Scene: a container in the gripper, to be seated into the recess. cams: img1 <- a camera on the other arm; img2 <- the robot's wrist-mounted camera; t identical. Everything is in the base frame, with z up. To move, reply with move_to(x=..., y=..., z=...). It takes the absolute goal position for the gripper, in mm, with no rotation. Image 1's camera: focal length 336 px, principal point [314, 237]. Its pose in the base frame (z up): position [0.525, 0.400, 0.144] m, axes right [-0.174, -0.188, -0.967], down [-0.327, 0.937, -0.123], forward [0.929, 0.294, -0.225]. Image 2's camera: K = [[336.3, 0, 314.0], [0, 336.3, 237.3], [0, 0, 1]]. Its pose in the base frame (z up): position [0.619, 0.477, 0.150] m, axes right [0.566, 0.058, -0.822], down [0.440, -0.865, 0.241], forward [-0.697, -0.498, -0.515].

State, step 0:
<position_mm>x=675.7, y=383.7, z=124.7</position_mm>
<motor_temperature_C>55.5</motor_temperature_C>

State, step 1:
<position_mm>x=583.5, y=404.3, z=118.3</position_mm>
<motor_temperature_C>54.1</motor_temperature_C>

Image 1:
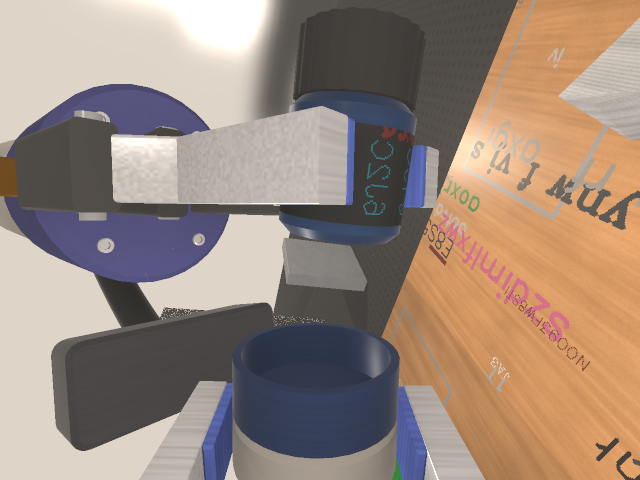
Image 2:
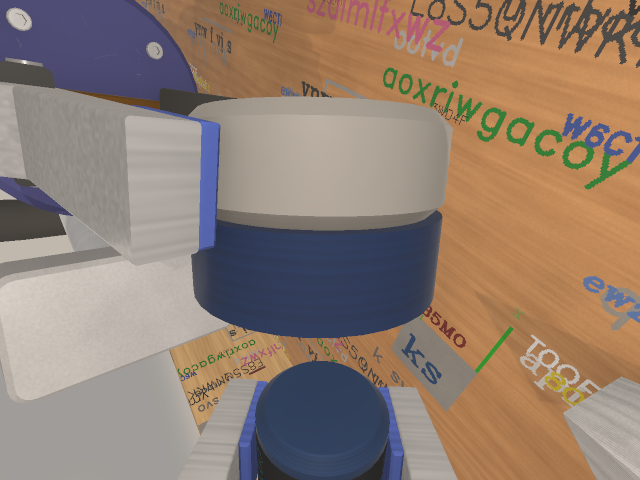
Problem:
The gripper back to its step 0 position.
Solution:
move_to(x=675.7, y=383.7, z=124.7)
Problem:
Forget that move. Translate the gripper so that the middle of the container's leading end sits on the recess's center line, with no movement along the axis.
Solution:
move_to(x=585.1, y=405.2, z=122.1)
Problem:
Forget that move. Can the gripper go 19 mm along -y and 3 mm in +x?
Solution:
move_to(x=586.5, y=385.3, z=118.3)
